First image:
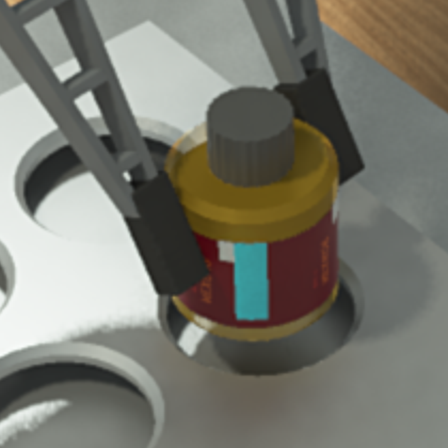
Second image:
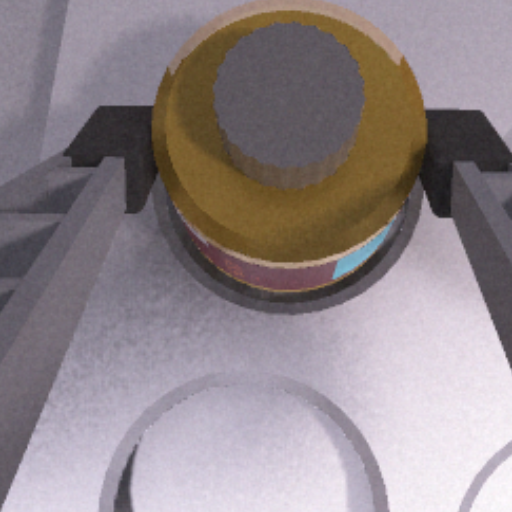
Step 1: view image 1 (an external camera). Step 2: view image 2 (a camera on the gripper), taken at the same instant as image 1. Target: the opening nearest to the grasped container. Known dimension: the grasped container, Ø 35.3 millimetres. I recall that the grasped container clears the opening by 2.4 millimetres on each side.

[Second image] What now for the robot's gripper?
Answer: It's lined up and straight, so slide it straight in.
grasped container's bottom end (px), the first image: (254, 290)
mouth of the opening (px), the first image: (260, 303)
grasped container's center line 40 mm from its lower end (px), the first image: (250, 144)
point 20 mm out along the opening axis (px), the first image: (258, 232)
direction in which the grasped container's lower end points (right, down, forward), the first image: [0.08, 0.71, 0.70]
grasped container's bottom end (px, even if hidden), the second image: (287, 182)
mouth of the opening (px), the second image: (287, 177)
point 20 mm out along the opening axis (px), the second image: (287, 146)
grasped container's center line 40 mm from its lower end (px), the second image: (288, 113)
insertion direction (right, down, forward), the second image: [0.04, 0.23, 0.97]
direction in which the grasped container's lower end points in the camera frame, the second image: [0.03, 0.23, 0.97]
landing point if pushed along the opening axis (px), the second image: (287, 186)
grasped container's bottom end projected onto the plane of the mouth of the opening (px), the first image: (254, 300)
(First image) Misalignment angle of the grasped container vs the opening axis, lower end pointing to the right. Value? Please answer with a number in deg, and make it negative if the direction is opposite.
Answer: 0
